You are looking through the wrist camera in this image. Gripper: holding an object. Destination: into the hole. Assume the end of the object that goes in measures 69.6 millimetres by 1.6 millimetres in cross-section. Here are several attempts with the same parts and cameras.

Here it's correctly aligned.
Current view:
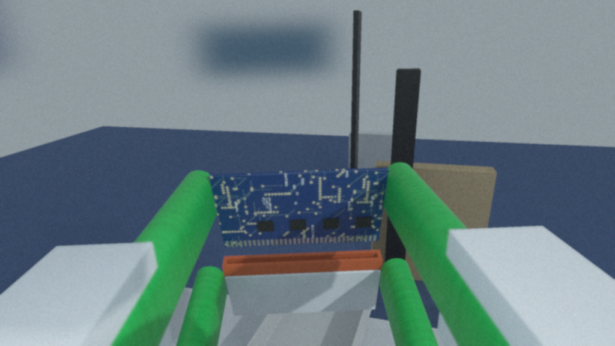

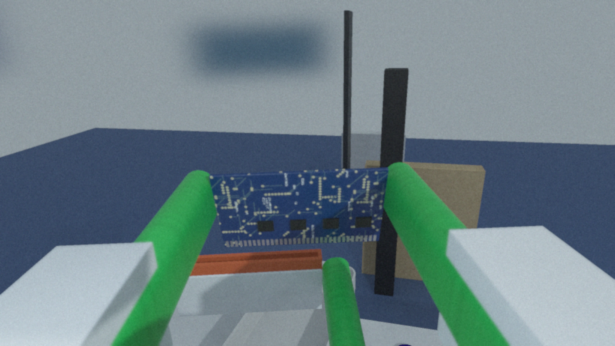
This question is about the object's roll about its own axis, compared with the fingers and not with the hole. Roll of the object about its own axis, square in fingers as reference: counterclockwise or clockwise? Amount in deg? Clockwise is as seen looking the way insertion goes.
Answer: 0°
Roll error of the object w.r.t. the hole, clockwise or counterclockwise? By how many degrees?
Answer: clockwise, 1°
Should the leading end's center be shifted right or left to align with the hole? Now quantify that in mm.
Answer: left, 27.7 mm
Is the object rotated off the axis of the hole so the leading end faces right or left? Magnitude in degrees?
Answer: 0°
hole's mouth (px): (242, 258)
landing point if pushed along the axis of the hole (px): (302, 256)
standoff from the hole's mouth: 9.4 mm

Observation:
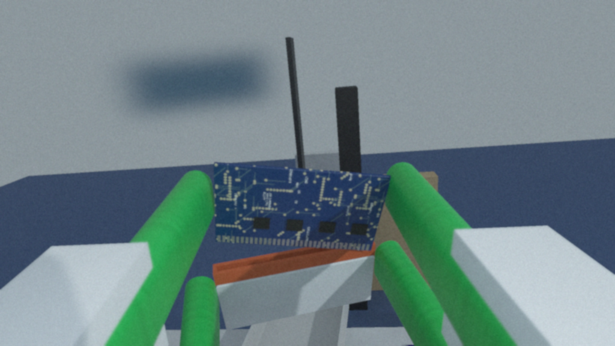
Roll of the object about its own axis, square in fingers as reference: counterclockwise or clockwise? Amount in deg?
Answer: 0°
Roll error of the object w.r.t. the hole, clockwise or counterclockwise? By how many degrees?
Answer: clockwise, 11°
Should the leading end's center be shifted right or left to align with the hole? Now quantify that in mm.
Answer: right, 0.3 mm
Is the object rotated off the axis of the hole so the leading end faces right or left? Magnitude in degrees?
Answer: left, 8°
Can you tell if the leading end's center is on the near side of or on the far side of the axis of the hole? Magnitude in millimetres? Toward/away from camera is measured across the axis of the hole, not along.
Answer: far side, 0.2 mm
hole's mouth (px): (295, 254)
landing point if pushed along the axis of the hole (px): (295, 253)
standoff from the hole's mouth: 5.2 mm

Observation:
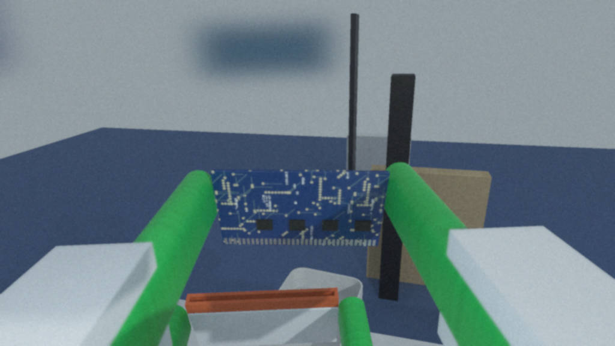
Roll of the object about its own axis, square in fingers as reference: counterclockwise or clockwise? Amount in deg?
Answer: clockwise, 3°
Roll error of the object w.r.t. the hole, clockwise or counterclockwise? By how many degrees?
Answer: clockwise, 3°
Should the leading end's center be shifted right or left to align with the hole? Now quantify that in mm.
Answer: left, 20.1 mm
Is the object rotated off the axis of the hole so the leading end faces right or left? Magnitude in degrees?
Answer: left, 2°
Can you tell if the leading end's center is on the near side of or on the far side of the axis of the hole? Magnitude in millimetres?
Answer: far side, 3.1 mm
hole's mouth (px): (262, 296)
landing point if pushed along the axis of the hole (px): (302, 285)
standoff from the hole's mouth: 30.4 mm

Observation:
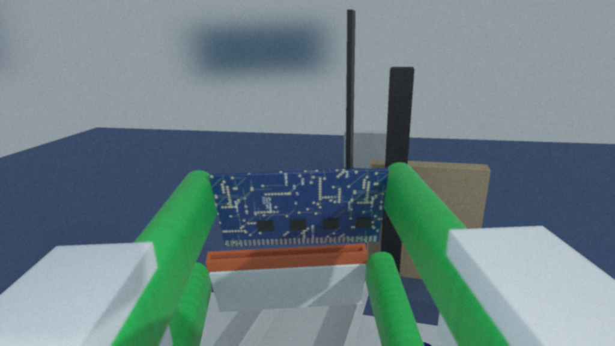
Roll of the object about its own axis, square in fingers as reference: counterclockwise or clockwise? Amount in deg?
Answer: clockwise, 1°
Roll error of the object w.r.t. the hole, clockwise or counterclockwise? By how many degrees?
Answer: clockwise, 1°
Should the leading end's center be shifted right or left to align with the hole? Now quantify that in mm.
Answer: left, 7.1 mm
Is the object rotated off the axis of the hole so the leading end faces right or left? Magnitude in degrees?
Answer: 0°
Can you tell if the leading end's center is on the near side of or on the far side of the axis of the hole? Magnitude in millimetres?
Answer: near side, 1.1 mm
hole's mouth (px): (286, 252)
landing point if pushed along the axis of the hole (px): (302, 253)
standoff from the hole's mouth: 7.1 mm

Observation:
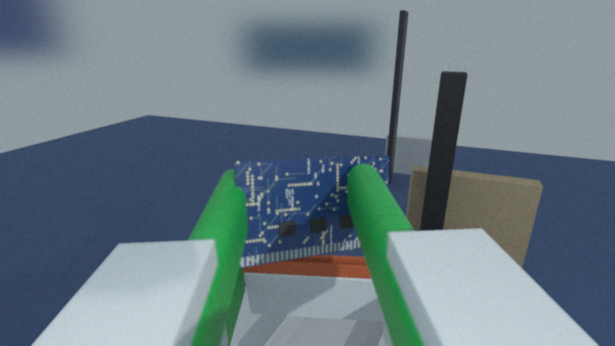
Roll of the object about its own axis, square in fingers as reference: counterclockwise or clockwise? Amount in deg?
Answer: counterclockwise, 25°
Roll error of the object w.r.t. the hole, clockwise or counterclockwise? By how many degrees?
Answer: counterclockwise, 31°
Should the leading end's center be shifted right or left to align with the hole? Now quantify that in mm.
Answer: right, 2.7 mm
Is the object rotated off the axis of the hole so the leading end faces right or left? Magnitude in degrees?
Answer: right, 1°
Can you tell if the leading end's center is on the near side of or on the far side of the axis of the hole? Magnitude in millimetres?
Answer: near side, 4.3 mm
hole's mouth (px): (326, 260)
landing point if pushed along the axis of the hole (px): (319, 268)
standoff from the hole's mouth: 9.0 mm
